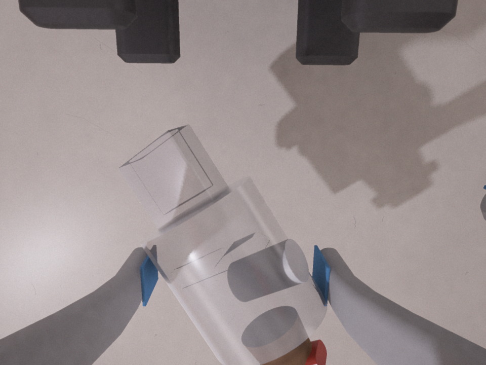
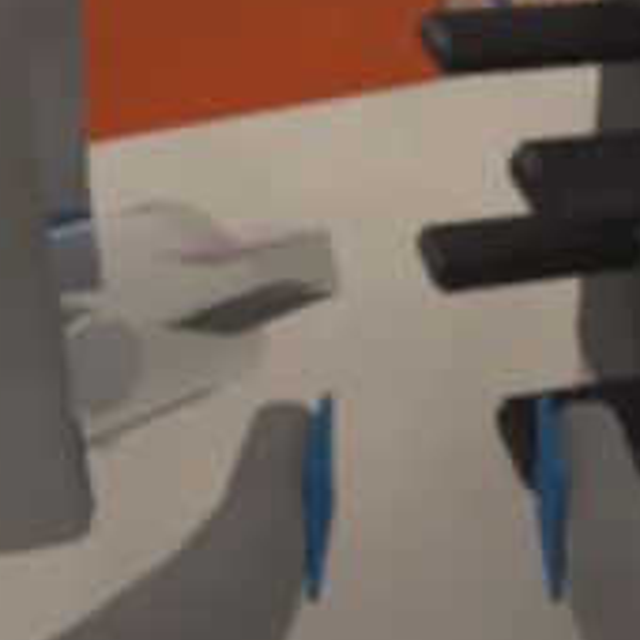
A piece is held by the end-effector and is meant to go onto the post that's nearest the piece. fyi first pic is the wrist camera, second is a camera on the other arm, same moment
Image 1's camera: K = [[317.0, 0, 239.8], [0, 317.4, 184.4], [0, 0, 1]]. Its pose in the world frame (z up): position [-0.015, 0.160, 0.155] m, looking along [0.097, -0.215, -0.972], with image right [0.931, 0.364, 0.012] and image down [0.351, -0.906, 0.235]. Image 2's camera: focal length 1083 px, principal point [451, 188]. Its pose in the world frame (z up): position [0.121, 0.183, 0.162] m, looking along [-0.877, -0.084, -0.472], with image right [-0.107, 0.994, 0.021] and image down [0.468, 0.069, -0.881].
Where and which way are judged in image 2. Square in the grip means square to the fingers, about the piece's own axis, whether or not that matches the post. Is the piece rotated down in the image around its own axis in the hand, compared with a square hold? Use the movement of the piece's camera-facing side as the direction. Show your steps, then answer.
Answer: Across its leading end, its midline runs from [287, 224] to [301, 290]
Square in the fingers, that would run from [297, 227] to [291, 286]
So it's rolled about 25° up in the image
Answer: No

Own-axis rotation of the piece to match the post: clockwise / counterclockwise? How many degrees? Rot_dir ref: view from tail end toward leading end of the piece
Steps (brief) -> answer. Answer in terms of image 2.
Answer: Across its leading end, its midline runs from [287, 224] to [301, 290]
Matched to the post, that would run from [296, 227] to [292, 287]
So it's rolled about 23° counterclockwise
Answer: Clockwise, 23°

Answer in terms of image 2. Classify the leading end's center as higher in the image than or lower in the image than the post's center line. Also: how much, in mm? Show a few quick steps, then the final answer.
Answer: Leading end at [294, 257], post at [425, 260]
Gap along the axis ≈ 23.3 mm
Pushed straight on, it lands at [426, 242]
Its miss has a component of 17.7 px up in the image
Scale that way ≈ 5.64 px/mm
Offset = 17.7 / 5.64 = 3.1 mm
Answer: Higher, 3.1 mm

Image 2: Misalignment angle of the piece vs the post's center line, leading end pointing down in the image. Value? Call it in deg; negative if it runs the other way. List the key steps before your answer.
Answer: Leading end at [294, 257]
30 mm back along its center line: [141, 312]
If it were straight, that would be at [112, 279]
The difference has a component of 35.6 px down in the image
At about 6.33 px/mm, that's 35.6 / 6.33 = 5.6 mm
Its tail end leans asin(5.6 / 30) = 11° that way, so its leading end points up in the image
Answer: -11

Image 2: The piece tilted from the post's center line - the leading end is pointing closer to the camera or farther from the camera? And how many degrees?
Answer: Farther, 31°

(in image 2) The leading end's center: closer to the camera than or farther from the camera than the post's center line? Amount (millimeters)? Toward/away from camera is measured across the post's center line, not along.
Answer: Closer, 2.9 mm
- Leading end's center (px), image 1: [153, 146]
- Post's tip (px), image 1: [149, 62]
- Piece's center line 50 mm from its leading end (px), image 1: [244, 287]
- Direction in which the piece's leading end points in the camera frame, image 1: [-0.53, -0.85, -0.09]
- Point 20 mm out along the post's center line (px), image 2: [314, 273]
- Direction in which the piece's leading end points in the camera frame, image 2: [0.67, -0.23, 0.70]
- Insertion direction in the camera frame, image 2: [0.97, -0.10, 0.23]
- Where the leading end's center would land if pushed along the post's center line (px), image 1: [148, 60]
